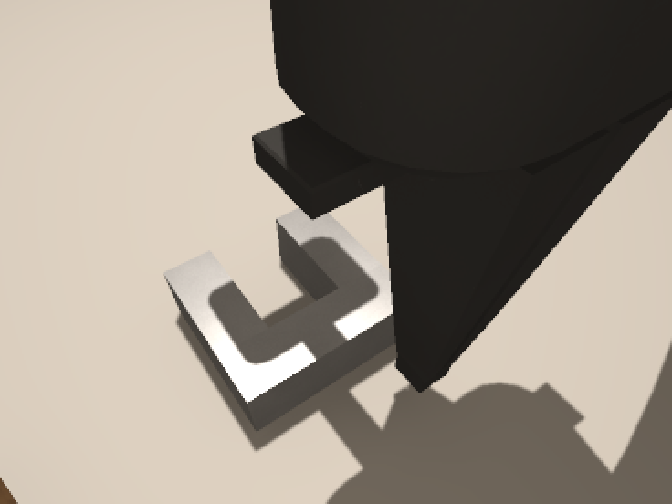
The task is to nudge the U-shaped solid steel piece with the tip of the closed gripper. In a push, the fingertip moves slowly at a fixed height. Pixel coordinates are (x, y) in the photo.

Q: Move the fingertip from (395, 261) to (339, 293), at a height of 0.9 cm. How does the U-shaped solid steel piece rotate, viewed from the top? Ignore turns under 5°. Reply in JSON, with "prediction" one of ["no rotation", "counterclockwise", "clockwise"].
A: {"prediction": "no rotation"}
